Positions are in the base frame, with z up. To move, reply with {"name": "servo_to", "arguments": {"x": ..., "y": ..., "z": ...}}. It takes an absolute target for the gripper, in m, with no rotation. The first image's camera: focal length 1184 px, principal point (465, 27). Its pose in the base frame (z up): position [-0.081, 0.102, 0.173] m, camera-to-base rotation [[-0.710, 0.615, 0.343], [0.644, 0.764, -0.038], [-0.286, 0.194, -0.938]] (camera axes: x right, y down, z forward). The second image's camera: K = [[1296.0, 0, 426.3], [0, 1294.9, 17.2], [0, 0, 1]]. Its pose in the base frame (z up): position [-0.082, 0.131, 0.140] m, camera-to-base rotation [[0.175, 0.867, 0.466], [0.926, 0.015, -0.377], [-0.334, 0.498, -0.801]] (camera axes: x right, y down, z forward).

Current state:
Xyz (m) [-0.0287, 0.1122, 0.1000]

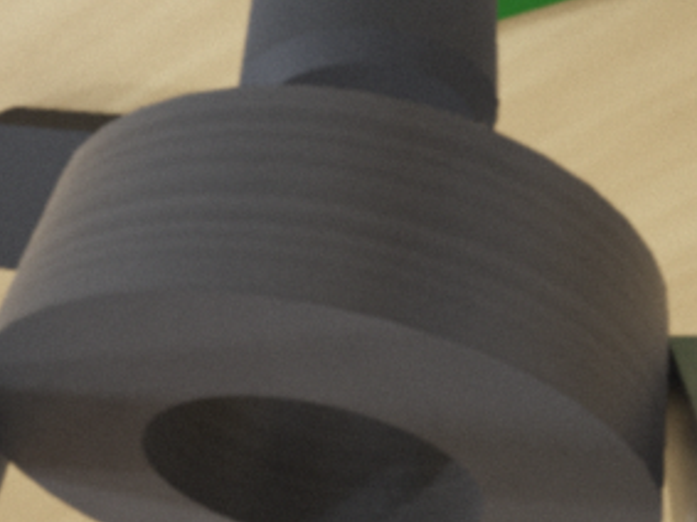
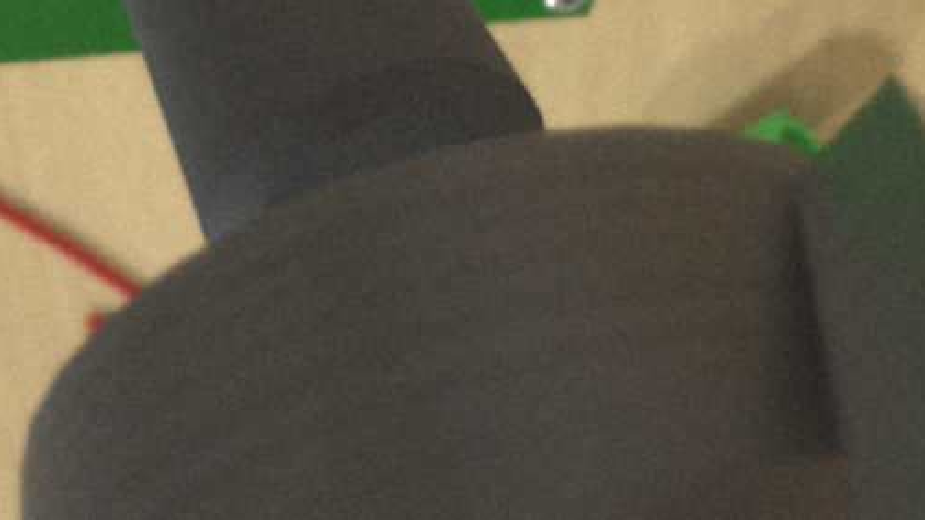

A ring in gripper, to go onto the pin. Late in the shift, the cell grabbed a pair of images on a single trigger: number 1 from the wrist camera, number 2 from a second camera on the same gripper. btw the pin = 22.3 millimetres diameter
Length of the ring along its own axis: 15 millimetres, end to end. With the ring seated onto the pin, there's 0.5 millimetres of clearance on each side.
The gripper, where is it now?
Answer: [-0.0287, 0.1122, 0.1000]
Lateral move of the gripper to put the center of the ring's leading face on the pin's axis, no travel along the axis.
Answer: {"name": "servo_to", "arguments": {"x": -0.0279, "y": 0.1125, "z": 0.0995}}
